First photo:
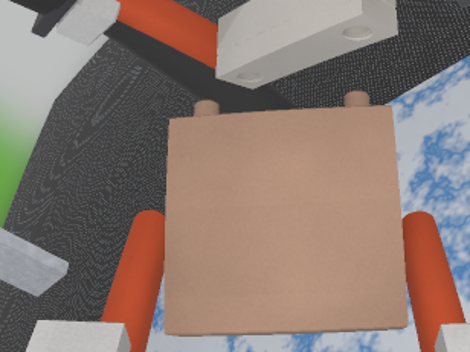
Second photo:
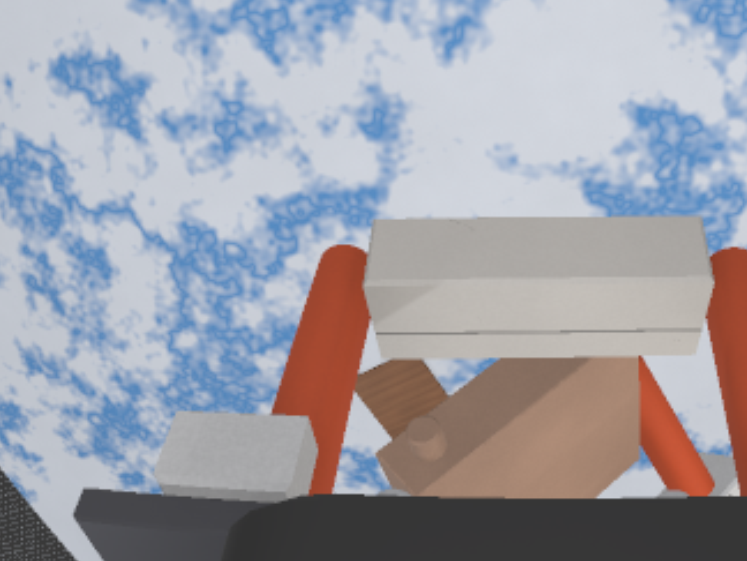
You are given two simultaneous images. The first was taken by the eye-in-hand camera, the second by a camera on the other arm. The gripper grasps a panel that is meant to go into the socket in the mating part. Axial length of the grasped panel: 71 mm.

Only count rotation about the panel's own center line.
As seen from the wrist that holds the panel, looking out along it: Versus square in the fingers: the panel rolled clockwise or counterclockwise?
counterclockwise

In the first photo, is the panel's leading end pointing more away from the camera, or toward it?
away

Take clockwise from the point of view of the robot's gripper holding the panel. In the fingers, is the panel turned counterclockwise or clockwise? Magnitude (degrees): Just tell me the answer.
5° counterclockwise
